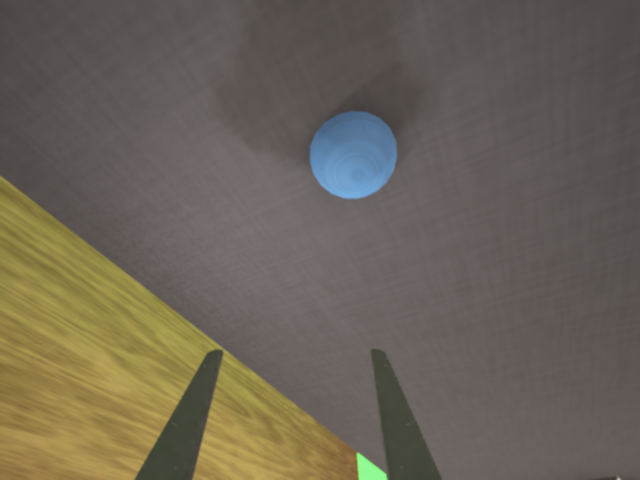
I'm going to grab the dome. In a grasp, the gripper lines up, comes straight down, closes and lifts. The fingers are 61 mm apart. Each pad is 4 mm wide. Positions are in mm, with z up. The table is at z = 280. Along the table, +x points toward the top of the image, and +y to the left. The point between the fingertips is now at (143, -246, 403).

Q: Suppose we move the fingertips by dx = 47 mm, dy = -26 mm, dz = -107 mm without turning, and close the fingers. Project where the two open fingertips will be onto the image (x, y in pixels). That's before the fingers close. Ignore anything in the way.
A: (295, 139) and (400, 138)

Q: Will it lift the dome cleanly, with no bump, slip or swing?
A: No
